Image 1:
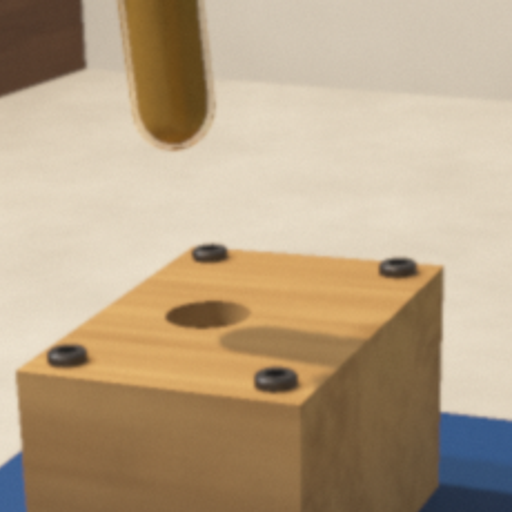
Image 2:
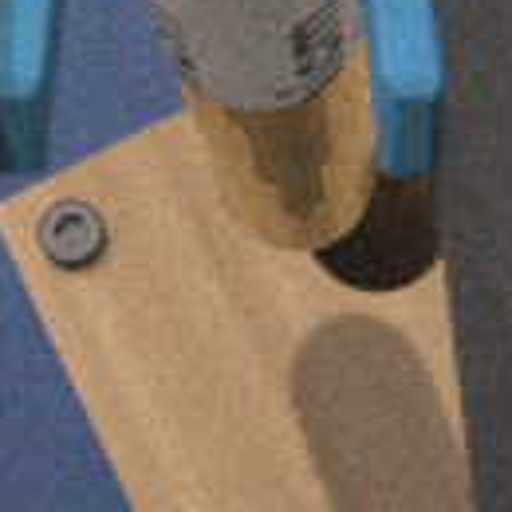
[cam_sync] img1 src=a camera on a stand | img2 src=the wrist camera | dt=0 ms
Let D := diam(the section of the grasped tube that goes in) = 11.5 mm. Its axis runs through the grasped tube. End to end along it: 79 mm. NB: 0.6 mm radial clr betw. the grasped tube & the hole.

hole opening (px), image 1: [207, 314]
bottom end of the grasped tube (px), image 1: [178, 148]
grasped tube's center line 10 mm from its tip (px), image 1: [169, 76]
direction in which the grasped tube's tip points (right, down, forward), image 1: [0.17, 0.89, 0.42]
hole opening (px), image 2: [375, 219]
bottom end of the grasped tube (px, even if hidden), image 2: [299, 191]
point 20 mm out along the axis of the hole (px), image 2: [387, 165]
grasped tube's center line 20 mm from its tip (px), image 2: [281, 111]
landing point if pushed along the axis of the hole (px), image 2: [295, 259]
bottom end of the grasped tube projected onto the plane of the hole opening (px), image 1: [185, 331]

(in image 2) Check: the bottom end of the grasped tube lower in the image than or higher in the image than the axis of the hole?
lower

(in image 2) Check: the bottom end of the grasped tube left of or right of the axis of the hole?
left

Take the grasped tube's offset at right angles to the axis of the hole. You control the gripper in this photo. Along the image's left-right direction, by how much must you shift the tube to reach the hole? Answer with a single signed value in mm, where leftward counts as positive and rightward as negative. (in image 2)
-7 mm

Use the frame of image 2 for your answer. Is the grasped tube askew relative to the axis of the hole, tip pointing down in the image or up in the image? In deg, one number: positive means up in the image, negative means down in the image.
-2

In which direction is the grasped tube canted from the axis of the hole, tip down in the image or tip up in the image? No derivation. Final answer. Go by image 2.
down

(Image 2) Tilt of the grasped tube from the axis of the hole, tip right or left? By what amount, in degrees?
4° right
